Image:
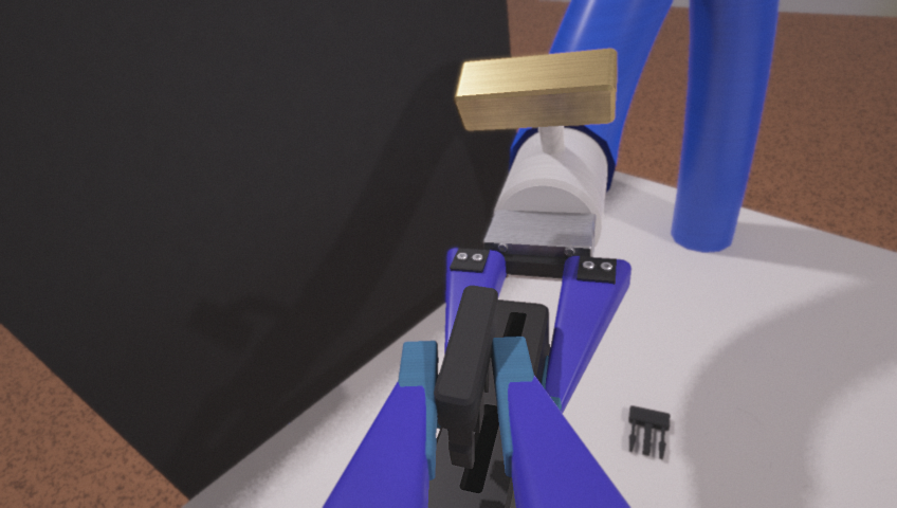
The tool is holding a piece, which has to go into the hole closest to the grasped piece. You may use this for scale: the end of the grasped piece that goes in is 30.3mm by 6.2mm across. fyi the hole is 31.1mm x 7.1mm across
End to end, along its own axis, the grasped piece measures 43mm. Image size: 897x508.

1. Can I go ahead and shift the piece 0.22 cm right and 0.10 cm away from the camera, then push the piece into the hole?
Not yet. Tilt the piece's back end 4 deg left and 9 deg away from the camera, pivoting on its leading end. Twist it 2 deg clockwise, as seen from its back end. Then make that move, and push it straight in.
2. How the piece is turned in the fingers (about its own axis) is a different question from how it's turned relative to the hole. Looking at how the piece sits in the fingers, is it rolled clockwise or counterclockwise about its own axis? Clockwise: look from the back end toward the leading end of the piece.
Clockwise
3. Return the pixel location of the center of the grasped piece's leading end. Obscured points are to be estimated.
(471, 422)
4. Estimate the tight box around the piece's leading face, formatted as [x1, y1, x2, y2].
[450, 381, 490, 469]
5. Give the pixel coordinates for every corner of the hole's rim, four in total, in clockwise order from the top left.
(483, 403), (503, 406), (481, 494), (458, 489)
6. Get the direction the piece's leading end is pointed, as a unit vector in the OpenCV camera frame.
[0.05, 0.70, 0.71]
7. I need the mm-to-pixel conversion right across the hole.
3.1
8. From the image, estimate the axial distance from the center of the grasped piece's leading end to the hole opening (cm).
1.40 cm
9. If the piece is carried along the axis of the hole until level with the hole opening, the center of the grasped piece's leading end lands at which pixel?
(476, 449)
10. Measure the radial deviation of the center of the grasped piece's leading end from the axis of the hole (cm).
0.24 cm
